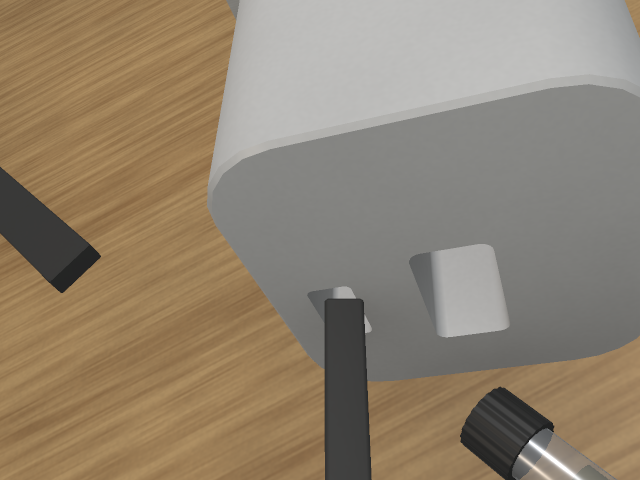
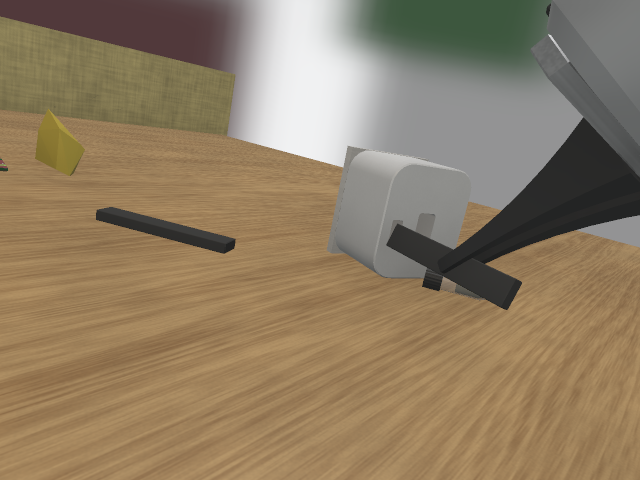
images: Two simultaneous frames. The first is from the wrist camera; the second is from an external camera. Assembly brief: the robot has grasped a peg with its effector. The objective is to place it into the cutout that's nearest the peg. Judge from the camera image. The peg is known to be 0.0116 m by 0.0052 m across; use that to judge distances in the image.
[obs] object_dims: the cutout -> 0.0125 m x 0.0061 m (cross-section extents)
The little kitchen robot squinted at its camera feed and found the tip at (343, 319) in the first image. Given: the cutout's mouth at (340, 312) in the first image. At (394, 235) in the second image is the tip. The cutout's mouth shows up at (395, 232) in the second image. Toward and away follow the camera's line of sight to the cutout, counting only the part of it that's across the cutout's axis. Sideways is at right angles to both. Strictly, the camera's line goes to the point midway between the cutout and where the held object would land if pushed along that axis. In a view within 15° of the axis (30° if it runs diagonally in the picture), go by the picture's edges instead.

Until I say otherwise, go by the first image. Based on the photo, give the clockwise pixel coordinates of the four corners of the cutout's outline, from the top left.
(305, 292), (349, 285), (373, 331), (333, 337)
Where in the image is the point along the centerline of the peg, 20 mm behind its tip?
(346, 459)
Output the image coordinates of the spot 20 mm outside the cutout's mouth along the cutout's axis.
(338, 453)
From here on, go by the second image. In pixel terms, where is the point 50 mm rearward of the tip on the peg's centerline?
(473, 275)
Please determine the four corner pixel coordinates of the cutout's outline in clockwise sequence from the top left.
(393, 219), (403, 220), (397, 245), (387, 245)
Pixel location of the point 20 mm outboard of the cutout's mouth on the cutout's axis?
(422, 246)
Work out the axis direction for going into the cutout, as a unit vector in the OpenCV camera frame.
[-0.46, -0.31, 0.83]
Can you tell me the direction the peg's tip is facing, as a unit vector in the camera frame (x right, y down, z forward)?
[-0.49, -0.32, 0.81]
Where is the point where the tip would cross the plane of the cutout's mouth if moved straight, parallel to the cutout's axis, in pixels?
(394, 235)
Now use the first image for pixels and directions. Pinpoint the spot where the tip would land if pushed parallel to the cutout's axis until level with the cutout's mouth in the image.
(343, 318)
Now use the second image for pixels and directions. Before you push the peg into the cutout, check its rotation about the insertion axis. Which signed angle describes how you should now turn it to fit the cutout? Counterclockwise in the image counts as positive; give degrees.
+18°
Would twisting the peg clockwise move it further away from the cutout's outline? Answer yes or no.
Yes
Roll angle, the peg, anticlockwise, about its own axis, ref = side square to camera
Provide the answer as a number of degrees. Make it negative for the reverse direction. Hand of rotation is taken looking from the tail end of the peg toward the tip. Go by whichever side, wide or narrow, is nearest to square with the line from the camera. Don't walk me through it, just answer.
0
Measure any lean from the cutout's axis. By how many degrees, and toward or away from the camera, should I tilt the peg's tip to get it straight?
2 degrees, away from the camera.
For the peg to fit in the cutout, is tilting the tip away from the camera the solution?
Yes
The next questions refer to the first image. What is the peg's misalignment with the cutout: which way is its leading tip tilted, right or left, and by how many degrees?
Left, 2 degrees
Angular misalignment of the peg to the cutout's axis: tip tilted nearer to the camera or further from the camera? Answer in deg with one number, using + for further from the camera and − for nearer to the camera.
0
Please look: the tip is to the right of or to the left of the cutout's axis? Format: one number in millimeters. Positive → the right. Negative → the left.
0.3
